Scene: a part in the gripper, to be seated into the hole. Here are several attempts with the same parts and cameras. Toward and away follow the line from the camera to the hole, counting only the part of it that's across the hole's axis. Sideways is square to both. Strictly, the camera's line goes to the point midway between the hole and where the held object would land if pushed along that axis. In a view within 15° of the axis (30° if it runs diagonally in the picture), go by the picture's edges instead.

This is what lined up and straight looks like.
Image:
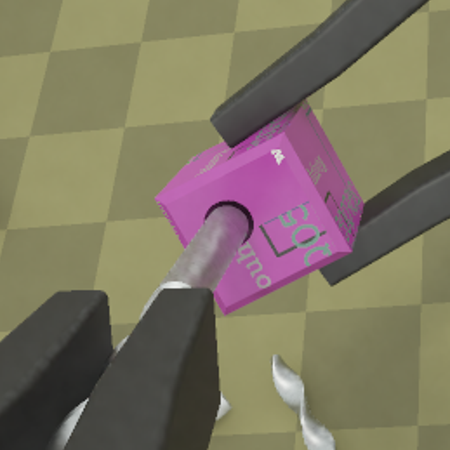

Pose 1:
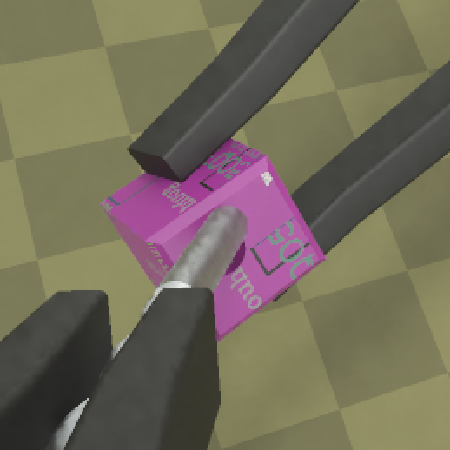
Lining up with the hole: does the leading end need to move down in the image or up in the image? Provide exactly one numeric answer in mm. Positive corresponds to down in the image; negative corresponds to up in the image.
+6
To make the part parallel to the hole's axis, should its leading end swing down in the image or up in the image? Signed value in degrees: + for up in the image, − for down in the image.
-1
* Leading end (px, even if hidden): (228, 224)
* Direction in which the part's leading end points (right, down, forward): [-0.02, -0.19, 0.98]

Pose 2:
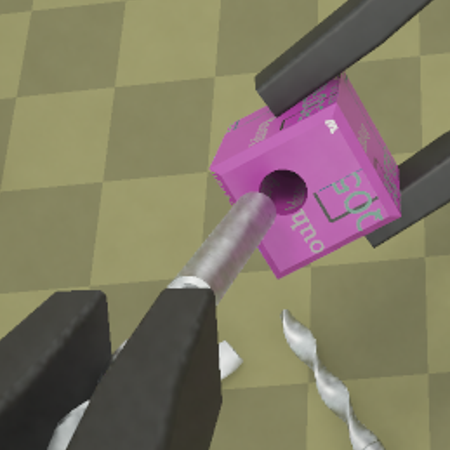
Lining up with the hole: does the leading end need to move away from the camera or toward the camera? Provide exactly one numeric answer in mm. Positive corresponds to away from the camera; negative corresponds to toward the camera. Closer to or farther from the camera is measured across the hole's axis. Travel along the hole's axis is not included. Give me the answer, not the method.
-2
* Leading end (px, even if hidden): (256, 210)
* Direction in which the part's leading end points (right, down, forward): [0.07, -0.24, 0.97]

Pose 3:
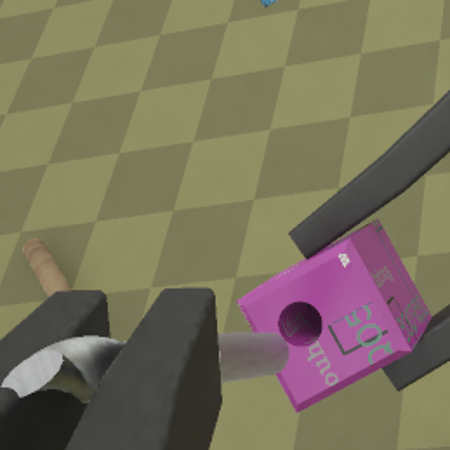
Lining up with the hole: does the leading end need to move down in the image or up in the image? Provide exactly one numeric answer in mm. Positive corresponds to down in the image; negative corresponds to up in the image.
0
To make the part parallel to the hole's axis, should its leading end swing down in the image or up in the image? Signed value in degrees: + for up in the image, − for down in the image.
+13
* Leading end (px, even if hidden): (270, 353)
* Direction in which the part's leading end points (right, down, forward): [0.11, 0.21, 0.97]

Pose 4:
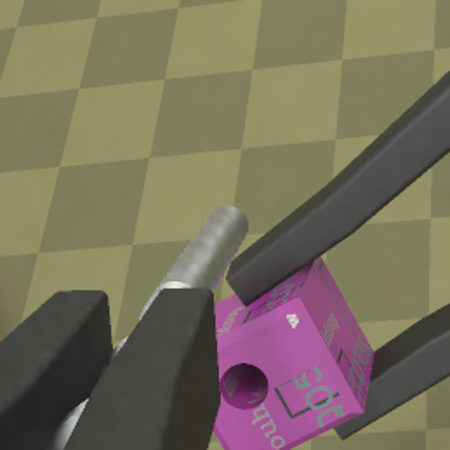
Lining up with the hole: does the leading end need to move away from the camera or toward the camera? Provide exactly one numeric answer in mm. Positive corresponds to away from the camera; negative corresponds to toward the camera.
+26
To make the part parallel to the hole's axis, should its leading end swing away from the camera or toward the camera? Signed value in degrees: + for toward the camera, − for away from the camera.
-3
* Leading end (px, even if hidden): (228, 224)
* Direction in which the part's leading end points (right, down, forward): [-0.02, -0.19, 0.98]

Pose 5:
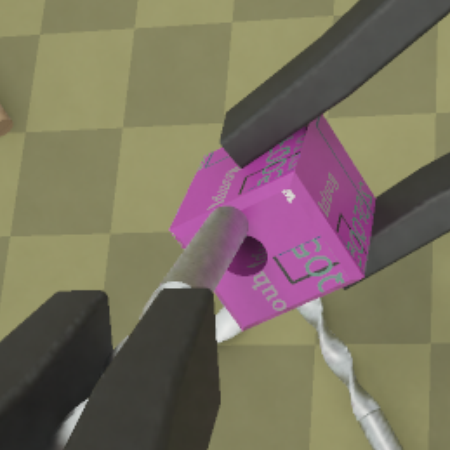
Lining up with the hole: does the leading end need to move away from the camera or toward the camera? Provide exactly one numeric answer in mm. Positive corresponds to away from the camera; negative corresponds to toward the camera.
+6
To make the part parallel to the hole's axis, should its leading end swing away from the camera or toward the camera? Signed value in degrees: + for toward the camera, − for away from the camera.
+12
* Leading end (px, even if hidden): (228, 224)
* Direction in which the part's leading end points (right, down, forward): [-0.02, -0.19, 0.98]
